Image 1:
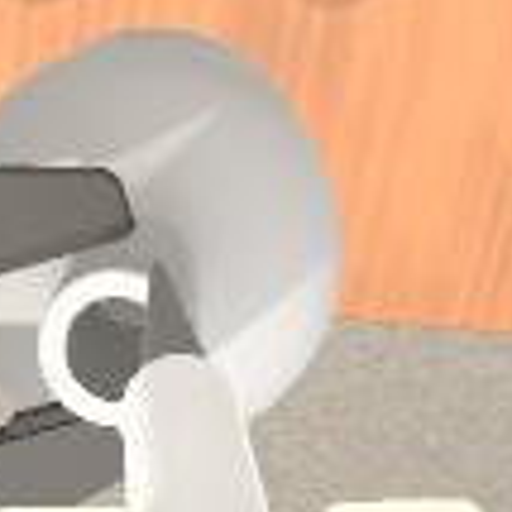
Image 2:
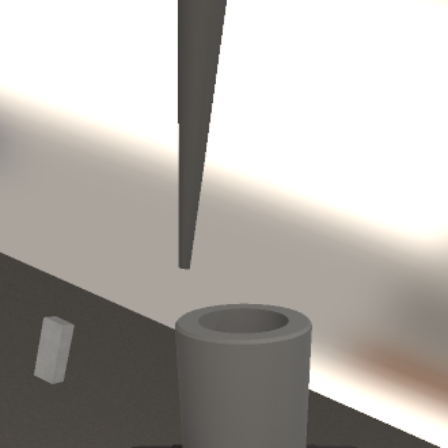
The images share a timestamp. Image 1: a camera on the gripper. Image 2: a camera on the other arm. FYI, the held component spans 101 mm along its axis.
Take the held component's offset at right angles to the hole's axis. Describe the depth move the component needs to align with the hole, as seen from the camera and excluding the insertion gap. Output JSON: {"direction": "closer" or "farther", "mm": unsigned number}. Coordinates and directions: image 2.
{"direction": "closer", "mm": 7.7}
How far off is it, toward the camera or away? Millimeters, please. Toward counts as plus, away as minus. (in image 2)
-7.7 mm
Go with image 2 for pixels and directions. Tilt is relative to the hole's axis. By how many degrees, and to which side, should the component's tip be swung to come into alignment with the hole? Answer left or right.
7 degrees, right
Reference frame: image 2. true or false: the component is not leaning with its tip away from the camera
true
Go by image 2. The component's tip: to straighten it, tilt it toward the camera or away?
Away, by 2°.
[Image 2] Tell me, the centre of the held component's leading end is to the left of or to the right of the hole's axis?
left
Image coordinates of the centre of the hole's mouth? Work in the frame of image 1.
(116, 350)
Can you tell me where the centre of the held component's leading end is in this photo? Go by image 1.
(157, 267)
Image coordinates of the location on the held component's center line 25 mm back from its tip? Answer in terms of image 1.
(169, 342)
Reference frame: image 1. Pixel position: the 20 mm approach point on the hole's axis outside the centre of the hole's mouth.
(105, 394)
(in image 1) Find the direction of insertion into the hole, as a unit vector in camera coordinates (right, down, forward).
[-0.03, -0.40, 0.92]
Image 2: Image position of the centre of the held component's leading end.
(184, 268)
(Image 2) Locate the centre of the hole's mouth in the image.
(243, 320)
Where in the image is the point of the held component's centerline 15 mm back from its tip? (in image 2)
(193, 138)
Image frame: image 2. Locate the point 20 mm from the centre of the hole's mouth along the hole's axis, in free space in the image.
(242, 137)
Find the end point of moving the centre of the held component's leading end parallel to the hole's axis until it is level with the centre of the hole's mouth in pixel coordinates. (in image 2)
(186, 305)
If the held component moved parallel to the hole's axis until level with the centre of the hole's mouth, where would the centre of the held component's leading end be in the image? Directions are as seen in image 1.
(159, 260)
